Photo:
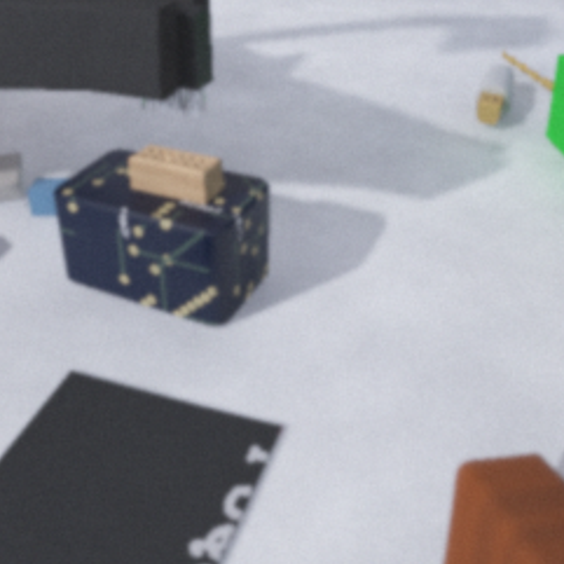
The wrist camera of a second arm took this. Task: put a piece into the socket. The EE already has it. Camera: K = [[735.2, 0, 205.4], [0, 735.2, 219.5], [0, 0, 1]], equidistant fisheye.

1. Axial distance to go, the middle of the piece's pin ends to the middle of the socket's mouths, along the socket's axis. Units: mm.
11 mm

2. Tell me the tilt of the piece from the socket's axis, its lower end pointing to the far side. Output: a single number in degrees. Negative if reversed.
0

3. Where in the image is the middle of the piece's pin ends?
(172, 110)

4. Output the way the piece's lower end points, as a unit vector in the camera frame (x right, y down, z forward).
[0.04, 0.86, 0.50]

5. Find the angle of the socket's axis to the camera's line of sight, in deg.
65°

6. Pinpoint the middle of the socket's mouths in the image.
(175, 157)

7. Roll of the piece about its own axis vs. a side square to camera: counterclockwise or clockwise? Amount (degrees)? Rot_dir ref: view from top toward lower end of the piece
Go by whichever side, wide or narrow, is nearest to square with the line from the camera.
clockwise, 33°

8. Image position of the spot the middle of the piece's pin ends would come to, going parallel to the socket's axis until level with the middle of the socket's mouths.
(175, 157)
